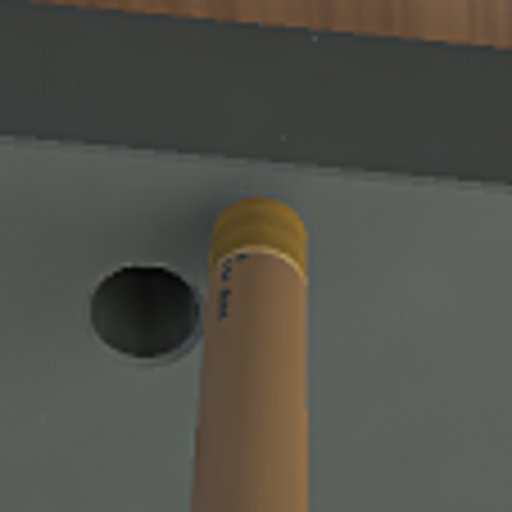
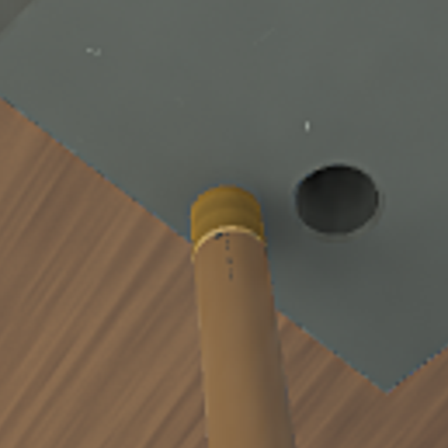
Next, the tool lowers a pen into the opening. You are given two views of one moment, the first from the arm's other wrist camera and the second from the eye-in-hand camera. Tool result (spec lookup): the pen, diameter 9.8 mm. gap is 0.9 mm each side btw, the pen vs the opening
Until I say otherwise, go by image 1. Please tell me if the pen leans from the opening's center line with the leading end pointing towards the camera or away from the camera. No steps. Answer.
towards

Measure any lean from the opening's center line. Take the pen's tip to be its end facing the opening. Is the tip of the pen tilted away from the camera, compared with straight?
No

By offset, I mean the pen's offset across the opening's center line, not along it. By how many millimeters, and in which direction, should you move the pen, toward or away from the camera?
9.8 mm away from the camera

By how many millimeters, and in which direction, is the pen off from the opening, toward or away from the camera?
9.8 mm toward the camera

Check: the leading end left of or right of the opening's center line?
right

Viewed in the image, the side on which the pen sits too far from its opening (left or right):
Right

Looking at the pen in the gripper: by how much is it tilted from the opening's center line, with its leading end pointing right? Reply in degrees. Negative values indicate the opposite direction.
+3

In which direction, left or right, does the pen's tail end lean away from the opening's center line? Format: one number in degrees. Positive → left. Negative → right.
+3

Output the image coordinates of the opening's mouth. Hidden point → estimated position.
[144, 316]

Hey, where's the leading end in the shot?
[258, 234]

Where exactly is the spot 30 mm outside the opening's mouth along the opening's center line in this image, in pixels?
[141, 484]

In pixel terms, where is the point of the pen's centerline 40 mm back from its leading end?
[249, 471]

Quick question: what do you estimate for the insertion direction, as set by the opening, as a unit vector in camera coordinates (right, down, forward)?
[0.04, -0.53, 0.85]

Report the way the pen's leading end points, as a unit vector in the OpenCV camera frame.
[0.10, -0.55, 0.83]

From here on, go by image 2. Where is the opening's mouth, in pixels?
[337, 203]

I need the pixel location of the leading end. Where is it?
[225, 211]

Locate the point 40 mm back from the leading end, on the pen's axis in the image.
[247, 406]

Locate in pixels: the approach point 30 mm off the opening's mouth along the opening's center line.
[353, 340]

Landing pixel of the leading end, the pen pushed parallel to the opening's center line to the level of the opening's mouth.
[225, 209]

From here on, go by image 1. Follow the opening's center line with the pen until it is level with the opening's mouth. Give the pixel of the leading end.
[258, 232]
